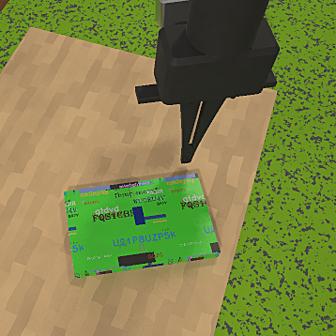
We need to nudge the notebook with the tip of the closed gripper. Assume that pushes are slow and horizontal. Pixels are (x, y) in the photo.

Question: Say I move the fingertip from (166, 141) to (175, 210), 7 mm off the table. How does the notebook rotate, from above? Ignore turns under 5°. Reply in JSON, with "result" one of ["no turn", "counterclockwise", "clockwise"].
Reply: {"result": "clockwise"}

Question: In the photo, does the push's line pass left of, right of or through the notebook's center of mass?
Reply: Right of it

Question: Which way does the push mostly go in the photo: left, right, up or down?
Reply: down
